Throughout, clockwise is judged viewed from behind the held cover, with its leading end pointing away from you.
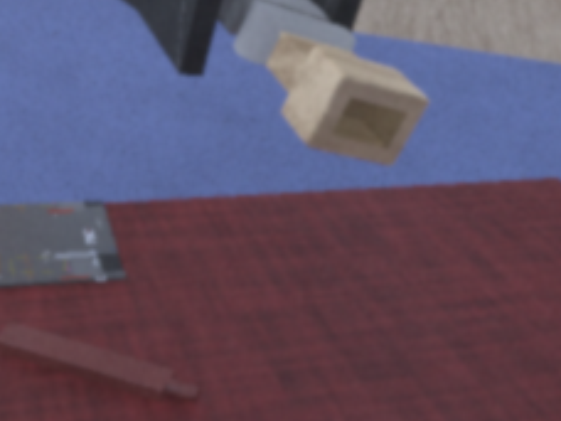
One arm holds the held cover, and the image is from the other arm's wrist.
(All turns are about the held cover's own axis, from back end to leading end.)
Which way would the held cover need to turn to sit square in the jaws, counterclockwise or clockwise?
clockwise
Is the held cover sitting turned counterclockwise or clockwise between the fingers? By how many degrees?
11.4 degrees counterclockwise
